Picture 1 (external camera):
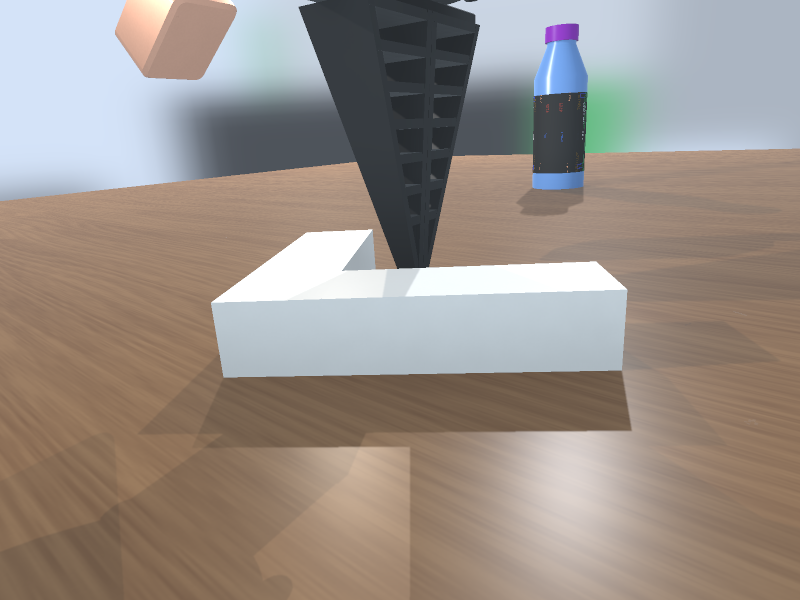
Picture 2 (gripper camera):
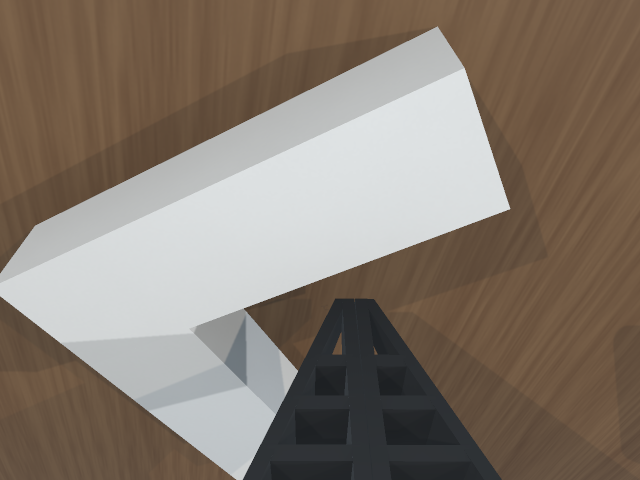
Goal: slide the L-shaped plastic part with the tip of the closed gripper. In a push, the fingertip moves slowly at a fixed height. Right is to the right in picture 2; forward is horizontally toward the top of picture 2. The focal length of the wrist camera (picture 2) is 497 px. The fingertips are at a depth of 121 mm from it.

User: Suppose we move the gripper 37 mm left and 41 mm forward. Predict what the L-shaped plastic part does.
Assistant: It slides, and turns counterclockwise by about 30° (seen from above).
